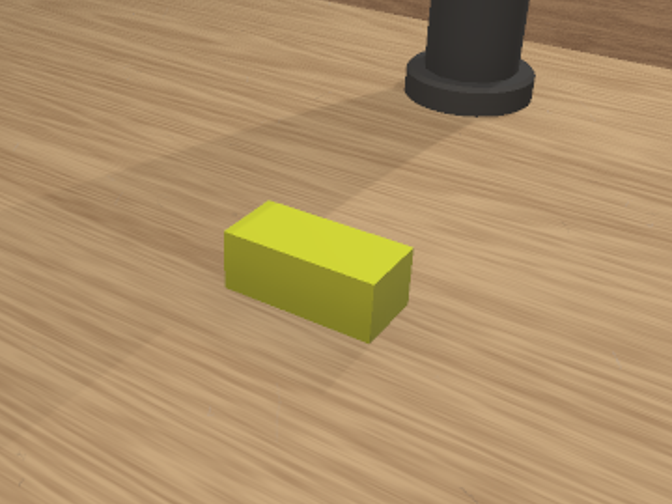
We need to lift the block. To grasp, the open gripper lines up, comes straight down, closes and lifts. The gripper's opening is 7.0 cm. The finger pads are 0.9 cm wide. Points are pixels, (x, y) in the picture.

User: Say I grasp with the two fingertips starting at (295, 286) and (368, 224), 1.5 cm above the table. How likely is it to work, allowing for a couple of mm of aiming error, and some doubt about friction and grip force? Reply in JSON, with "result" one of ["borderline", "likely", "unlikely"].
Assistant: {"result": "borderline"}
